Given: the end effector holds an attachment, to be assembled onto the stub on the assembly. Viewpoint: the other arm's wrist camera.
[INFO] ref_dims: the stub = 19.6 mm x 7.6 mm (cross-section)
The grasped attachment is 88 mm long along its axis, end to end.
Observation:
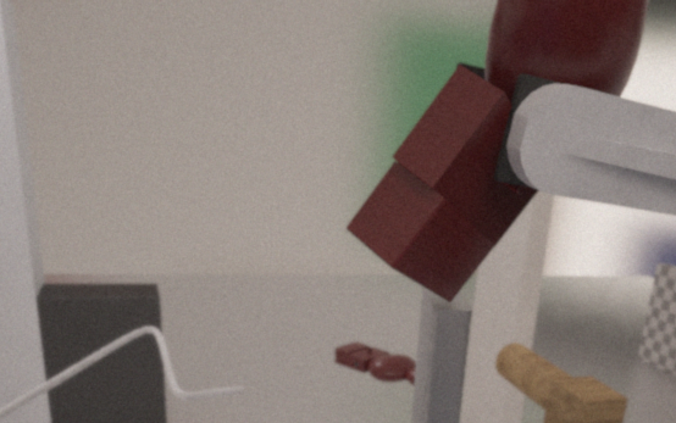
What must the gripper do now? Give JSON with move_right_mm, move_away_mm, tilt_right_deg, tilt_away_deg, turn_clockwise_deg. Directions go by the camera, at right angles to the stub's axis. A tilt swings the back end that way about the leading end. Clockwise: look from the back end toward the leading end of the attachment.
{"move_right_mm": 8.9, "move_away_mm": 10.2, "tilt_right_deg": -33, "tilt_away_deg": -7, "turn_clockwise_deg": -42}
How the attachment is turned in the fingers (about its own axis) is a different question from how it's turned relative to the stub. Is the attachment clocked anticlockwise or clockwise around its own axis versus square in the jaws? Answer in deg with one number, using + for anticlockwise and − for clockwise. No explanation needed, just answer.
30.5
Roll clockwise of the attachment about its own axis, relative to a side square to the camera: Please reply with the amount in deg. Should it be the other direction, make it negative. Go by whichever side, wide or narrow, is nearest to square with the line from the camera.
32.3
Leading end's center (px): (401, 268)
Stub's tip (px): (445, 297)
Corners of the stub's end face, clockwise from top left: (421, 285), (456, 288), (473, 311), (433, 308)
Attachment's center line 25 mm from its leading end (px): (487, 155)
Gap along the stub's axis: 7.0 mm
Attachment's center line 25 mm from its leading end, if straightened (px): (412, 121)
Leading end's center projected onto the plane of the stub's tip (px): (398, 305)
